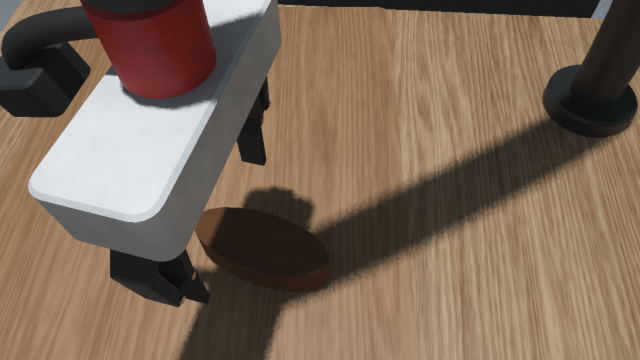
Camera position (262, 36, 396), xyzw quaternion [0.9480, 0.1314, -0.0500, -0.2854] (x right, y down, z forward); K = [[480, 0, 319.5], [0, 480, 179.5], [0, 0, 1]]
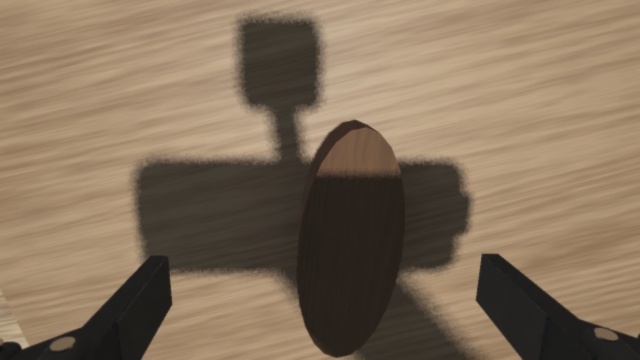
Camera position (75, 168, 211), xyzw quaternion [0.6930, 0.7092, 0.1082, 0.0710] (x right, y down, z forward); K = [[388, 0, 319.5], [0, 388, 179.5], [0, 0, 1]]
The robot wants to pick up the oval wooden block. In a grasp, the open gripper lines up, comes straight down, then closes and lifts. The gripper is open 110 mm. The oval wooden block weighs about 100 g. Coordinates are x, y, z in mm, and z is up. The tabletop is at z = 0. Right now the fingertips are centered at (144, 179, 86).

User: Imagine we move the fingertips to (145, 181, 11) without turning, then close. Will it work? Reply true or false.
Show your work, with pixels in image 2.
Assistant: Open fingertips: (219, 212) and (421, 212)
Their height above the table: 11 mm
Way in: clear.
The fingers overlap it by 24 mm from their tips.
Width at the pads: 51 mm
Once gripped, the pads press on it head-on.
Weight: about 100 g
Center of mass: (346, 237), 12 mm horizontally from the middle of where it's gripped
The pads can hold that.
Answer: true

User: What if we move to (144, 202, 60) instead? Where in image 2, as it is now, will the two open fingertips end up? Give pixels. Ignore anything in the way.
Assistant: (247, 250) and (504, 248)

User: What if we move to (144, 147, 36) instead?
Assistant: (134, 227) and (367, 226)

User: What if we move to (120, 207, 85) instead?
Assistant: (251, 216) and (565, 216)

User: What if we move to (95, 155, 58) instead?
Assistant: (121, 128) and (405, 131)

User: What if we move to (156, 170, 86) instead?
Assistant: (147, 309) and (451, 305)

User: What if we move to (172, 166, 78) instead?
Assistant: (148, 335) and (429, 330)

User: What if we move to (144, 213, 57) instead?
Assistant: (274, 247) and (525, 246)
